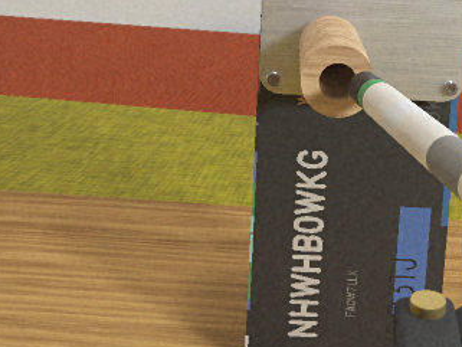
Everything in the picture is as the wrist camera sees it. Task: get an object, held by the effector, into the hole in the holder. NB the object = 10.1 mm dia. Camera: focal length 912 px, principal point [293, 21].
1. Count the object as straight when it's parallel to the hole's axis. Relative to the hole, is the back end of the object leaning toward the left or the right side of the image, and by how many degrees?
Toward the right side, 11 degrees

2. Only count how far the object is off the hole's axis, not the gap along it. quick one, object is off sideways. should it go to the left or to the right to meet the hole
to the left

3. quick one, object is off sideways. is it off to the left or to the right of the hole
to the right
